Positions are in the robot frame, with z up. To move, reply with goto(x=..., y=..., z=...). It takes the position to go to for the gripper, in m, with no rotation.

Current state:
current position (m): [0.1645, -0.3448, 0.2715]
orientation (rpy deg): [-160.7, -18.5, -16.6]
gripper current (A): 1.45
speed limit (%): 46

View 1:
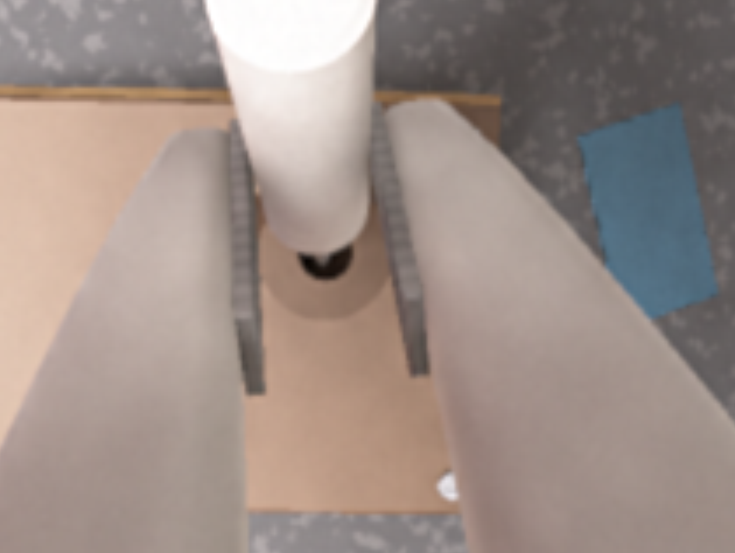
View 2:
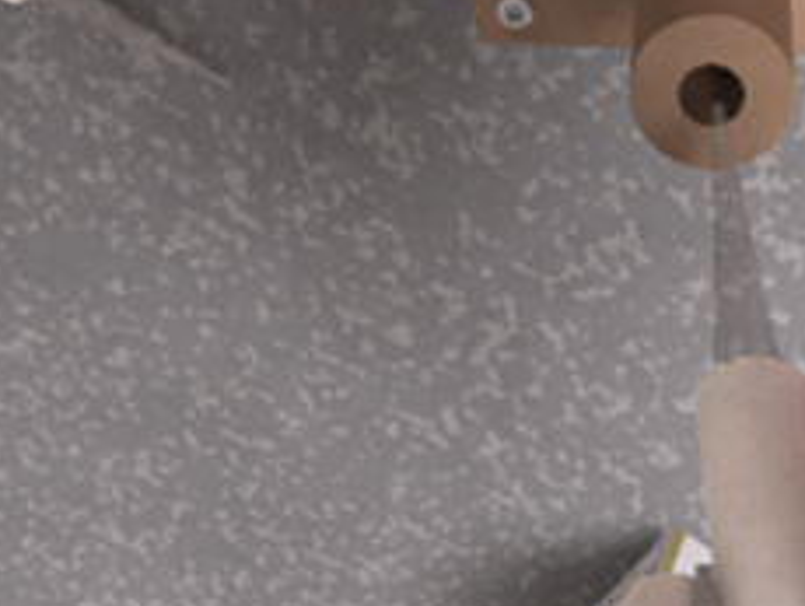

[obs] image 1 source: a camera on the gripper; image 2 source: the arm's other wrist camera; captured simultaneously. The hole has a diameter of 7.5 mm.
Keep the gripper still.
goto(x=0.1645, y=-0.3448, z=0.2715)
